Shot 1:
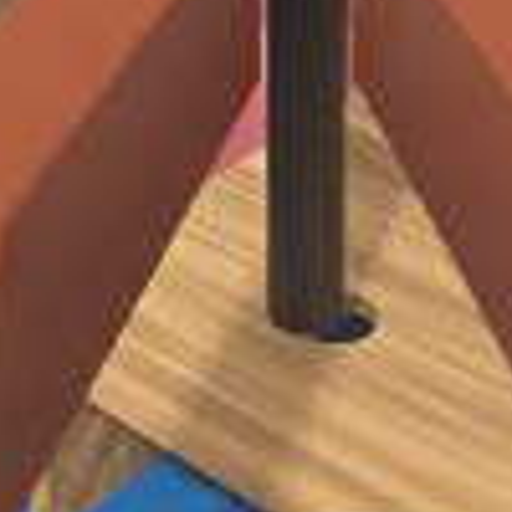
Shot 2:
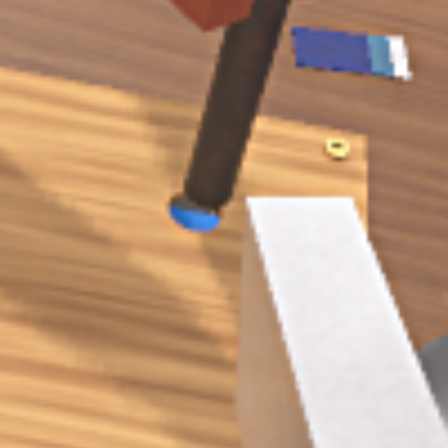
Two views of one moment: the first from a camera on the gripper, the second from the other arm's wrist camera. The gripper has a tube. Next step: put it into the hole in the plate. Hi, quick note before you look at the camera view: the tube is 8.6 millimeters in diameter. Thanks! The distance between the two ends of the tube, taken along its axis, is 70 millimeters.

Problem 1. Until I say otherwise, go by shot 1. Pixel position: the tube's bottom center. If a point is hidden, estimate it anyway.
[306, 311]
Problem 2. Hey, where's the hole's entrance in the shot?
[337, 317]
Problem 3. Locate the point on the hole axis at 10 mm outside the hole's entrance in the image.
[338, 242]
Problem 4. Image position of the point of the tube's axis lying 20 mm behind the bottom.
[306, 156]
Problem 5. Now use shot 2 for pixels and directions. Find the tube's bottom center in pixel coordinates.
[208, 189]
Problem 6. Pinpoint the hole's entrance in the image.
[194, 210]
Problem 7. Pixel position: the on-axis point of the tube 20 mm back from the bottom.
[231, 108]
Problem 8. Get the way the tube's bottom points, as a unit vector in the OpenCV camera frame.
[-0.11, 0.74, 0.66]
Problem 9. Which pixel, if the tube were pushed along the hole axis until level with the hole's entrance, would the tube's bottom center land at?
[205, 197]
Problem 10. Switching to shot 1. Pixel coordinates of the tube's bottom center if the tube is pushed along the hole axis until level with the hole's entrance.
[306, 327]
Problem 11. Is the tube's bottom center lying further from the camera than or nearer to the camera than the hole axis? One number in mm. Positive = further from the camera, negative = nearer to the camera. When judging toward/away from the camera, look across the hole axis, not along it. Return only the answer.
-1.7
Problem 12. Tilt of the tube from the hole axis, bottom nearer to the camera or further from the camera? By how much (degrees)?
0 degrees
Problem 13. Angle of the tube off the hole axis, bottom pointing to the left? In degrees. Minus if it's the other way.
0
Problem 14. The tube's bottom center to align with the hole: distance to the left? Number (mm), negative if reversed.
-3.6
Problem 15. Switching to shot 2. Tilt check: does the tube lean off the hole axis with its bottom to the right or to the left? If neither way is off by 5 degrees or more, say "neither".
neither
